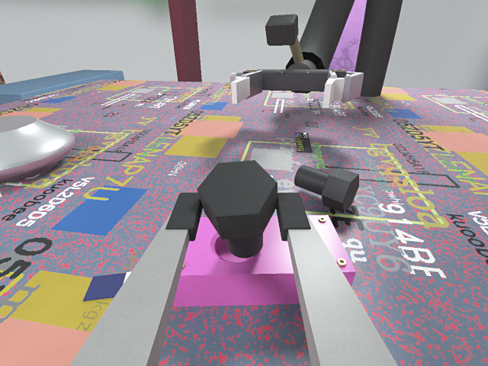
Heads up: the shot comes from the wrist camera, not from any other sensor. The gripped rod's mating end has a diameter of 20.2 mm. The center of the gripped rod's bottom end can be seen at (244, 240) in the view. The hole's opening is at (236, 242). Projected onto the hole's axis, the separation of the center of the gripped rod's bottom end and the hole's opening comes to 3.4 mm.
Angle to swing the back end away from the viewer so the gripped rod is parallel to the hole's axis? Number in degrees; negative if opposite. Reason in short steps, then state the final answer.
Tip at (244, 240)
30 mm back along its center line: (240, 209)
If it were straight, that would be at (244, 195)
The difference has a component of 11.1 px toward the viewer
At about 1.19 px/mm, that's 11.1 / 1.19 = 9.3 mm
Its back end leans asin(9.3 / 30) = 18° that way, so its tip points away from the viewer
Final answer: 18
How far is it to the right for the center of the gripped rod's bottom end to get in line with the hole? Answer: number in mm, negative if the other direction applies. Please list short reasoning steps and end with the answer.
Tip at (244, 240), hole at (236, 242)
Gap along the axis ≈ 3.4 mm
Pushed straight in, it lands at (244, 245)
Its miss has a component of 8.0 px to the right
Scale that way ≈ 1.78 px/mm
Offset = 8.0 / 1.78 = 4.5 mm
Final answer: -4.5
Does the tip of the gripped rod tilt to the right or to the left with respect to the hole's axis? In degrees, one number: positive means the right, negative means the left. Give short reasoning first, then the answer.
Tip at (244, 240)
30 mm back along its center line: (240, 209)
If it were straight, that would be at (244, 195)
The difference has a component of 4.8 px to the left
At about 2.09 px/mm, that's 4.8 / 2.09 = 2.3 mm
Its back end leans asin(2.3 / 30) = 4° that way, so its tip points to the right
Final answer: 4
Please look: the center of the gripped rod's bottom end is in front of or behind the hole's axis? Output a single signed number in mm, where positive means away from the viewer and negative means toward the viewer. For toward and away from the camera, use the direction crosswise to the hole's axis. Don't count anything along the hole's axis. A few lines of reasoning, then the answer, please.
Tip at (244, 240), hole at (236, 242)
Gap along the axis ≈ 3.4 mm
Pushed straight in, it lands at (244, 245)
Its miss has a component of 3.4 px toward the viewer
Scale that way ≈ 1.26 px/mm
Offset = 3.4 / 1.26 = 2.7 mm
Final answer: -2.7
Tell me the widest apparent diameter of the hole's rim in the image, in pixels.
45 px
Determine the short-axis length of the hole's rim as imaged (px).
32 px
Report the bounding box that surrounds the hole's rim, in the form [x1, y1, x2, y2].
[214, 227, 259, 259]
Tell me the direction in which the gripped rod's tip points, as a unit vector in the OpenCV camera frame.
[0.07, 0.66, 0.75]
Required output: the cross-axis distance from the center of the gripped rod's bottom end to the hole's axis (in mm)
5.2 mm
